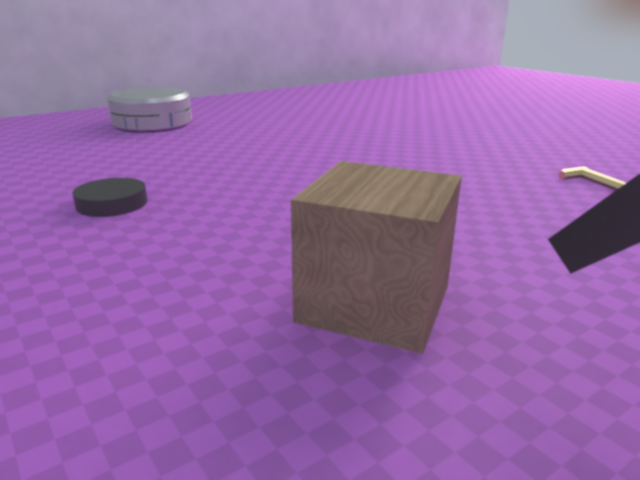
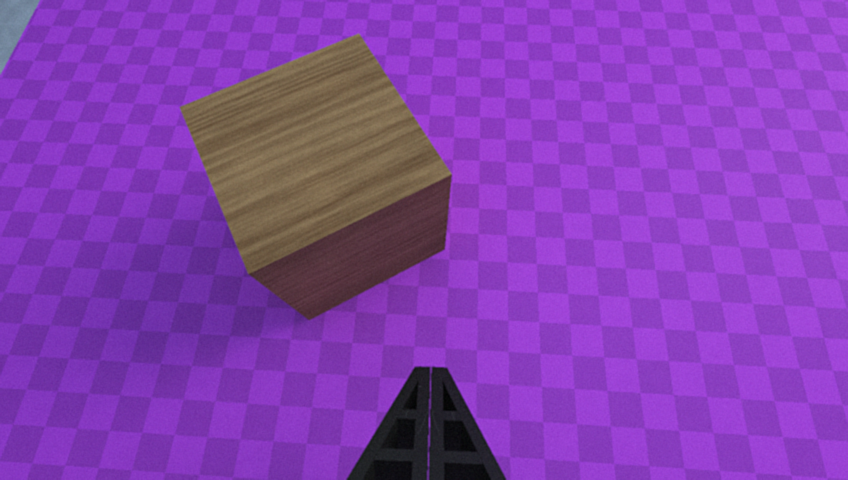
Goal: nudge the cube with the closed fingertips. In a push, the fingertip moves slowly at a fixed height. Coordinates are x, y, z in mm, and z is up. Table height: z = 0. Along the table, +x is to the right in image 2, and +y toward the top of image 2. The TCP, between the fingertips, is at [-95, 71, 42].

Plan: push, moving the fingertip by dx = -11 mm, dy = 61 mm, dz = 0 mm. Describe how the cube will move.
It slides, and turns counterclockwise by about 20° (seen from above).

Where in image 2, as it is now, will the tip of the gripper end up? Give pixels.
[393, 183]

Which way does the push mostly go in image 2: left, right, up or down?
up
